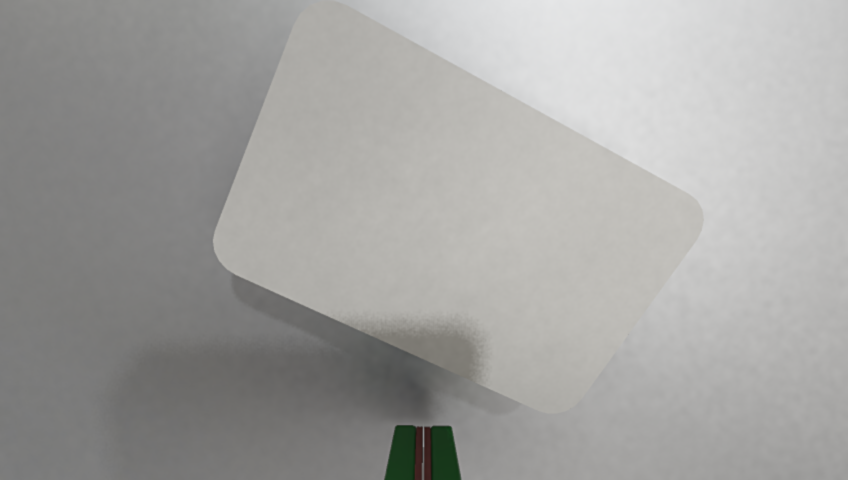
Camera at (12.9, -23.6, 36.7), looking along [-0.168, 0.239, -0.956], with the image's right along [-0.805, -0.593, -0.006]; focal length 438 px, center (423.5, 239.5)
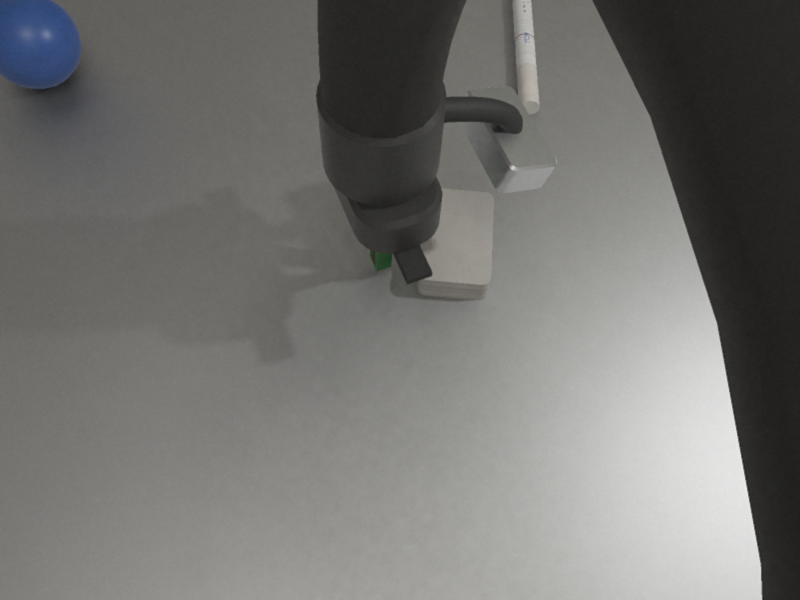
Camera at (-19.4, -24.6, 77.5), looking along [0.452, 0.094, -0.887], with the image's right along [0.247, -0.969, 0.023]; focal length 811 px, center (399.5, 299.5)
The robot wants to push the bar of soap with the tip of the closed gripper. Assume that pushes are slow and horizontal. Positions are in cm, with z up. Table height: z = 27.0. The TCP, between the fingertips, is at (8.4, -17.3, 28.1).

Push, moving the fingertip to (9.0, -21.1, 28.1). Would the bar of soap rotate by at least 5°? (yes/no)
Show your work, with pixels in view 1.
The push goes from (423, 445) to (507, 314).
In view 1, it goes mostly up.
The center of mass is at (452, 219).
The push's line passes right of the center of mass.
Pushing up, right of the center of mass, turns it counterclockwise.
Answer: yes

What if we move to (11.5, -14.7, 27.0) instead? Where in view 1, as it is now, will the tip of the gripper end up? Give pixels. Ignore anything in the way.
(274, 421)

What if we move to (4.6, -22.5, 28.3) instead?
(704, 380)
